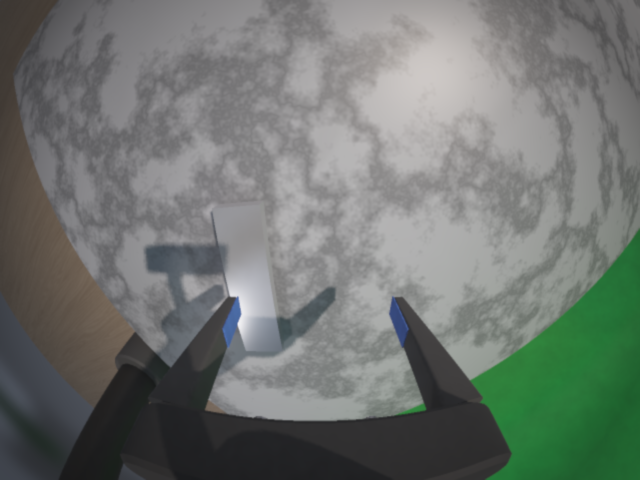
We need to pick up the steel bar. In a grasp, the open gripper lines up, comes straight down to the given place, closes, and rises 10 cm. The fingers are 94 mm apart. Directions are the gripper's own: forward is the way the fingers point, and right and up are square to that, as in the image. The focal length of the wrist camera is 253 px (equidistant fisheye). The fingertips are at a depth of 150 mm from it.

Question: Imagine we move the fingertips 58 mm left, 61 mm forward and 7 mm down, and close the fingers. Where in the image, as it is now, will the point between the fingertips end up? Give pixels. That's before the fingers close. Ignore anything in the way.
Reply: [248, 269]

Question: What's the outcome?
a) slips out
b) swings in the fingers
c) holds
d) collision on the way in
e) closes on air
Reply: c
